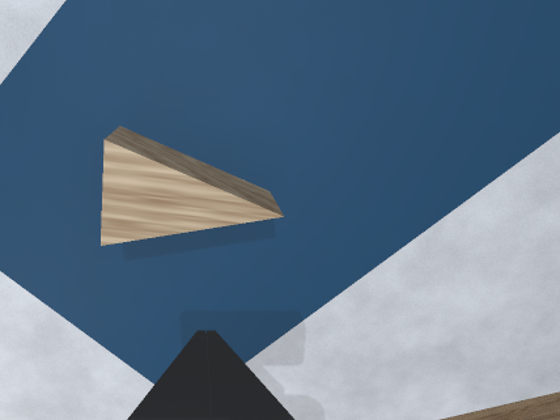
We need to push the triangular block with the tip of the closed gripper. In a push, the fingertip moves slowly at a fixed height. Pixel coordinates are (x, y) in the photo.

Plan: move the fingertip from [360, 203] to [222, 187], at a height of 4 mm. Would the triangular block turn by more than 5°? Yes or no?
No
